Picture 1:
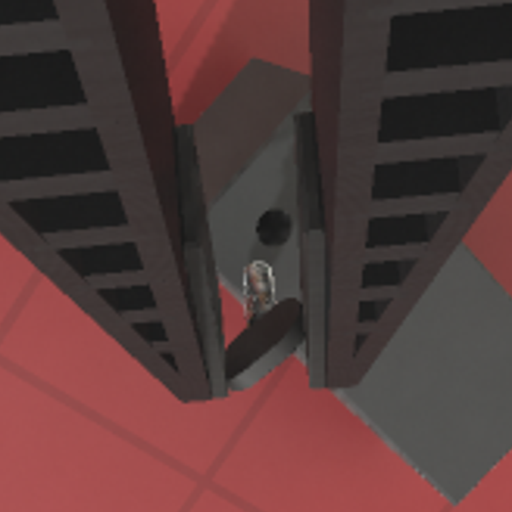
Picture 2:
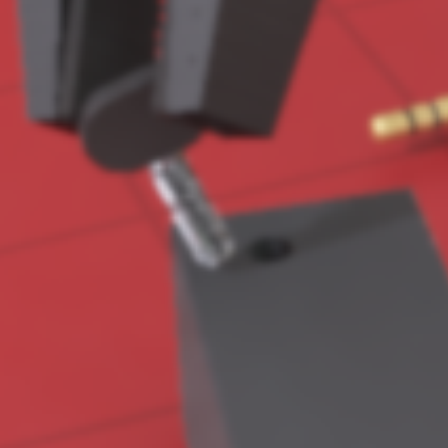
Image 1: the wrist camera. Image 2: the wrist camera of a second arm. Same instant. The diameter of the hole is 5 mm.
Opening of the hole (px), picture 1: (274, 228)
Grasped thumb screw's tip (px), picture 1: (257, 274)
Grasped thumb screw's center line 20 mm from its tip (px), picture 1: (264, 351)
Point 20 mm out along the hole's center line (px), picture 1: (324, 261)
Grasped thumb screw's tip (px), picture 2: (216, 253)
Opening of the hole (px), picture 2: (269, 249)
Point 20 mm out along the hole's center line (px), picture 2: (262, 87)
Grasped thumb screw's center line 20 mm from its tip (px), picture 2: (139, 109)
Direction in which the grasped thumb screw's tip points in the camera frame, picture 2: [0.49, 0.68, 0.54]
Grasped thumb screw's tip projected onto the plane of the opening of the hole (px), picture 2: (216, 268)
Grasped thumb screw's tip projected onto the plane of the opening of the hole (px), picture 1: (253, 271)
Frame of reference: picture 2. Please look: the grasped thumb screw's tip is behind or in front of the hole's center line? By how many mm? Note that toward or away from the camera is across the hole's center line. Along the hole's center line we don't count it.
In front, 2.8 mm
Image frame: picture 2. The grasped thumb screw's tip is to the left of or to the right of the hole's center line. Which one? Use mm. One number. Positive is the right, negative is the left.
-5.6
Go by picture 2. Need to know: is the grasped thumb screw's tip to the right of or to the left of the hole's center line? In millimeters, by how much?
Left, 5.6 mm
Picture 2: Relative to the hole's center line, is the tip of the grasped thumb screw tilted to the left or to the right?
Right
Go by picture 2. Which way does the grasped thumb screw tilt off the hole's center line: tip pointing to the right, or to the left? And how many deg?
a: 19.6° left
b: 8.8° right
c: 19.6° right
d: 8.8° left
c
